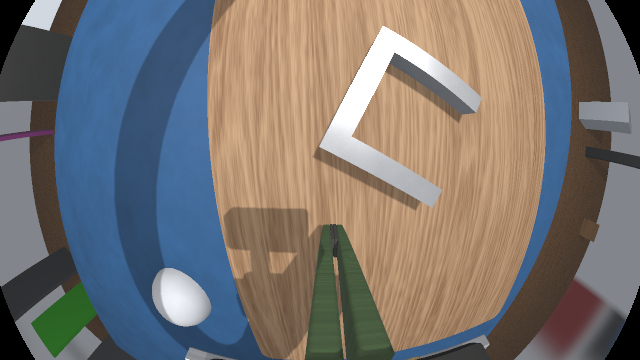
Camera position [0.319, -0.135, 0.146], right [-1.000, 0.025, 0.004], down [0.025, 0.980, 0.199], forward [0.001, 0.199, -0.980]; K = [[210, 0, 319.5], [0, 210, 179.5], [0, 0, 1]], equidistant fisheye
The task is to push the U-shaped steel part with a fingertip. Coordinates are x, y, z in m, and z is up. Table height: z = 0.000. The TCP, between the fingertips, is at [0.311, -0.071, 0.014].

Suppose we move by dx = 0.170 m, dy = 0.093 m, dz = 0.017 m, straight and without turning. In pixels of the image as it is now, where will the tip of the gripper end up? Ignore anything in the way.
[165, 311]

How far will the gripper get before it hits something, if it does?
About 0.158 m

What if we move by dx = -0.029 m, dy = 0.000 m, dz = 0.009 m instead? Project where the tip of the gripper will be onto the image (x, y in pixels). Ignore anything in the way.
[376, 236]
